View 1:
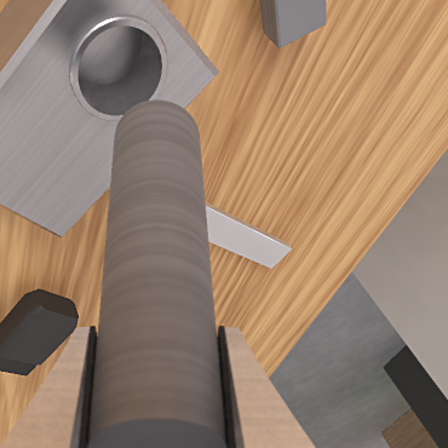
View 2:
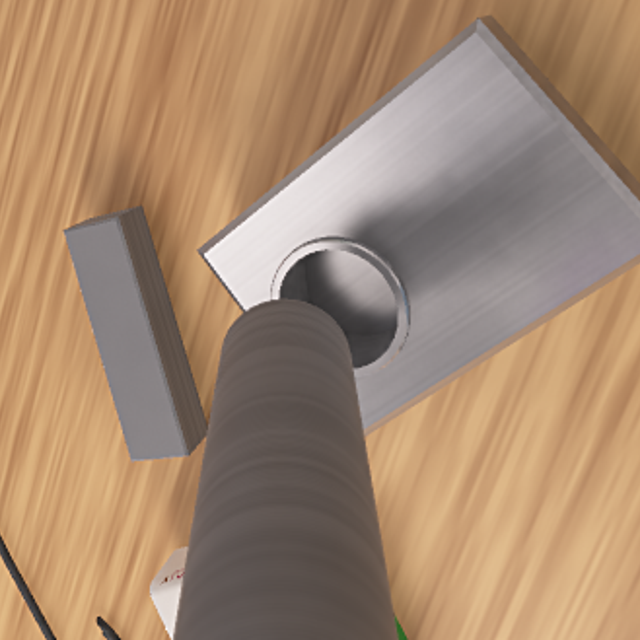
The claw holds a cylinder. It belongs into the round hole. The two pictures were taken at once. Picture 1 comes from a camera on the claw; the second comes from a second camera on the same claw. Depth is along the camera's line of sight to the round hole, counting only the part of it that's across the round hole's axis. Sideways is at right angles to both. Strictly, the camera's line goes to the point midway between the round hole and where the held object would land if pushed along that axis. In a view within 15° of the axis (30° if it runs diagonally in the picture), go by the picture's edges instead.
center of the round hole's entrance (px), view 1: [120, 73]
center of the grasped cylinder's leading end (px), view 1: [157, 141]
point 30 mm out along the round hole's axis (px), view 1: [156, 134]
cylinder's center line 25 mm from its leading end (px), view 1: [157, 205]
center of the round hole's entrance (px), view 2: [336, 309]
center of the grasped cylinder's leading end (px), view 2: [285, 360]
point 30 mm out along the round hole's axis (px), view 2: [286, 373]
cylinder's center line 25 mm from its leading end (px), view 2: [285, 448]
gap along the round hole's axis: 29.9 mm
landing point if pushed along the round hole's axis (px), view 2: [335, 299]
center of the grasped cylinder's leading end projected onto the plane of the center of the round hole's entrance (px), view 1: [122, 81]
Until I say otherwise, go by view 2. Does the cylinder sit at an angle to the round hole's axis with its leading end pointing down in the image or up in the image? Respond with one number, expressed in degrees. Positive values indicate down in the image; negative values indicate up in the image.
-2
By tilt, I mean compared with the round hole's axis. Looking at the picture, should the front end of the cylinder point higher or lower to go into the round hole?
lower
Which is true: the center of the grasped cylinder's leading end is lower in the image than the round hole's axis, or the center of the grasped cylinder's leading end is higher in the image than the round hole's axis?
higher
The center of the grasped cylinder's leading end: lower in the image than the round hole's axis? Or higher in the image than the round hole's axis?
higher
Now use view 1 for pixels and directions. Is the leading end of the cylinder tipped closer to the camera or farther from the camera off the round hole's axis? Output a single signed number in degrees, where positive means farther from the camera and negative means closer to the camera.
11
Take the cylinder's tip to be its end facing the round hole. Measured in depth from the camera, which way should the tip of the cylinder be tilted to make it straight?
Toward the camera
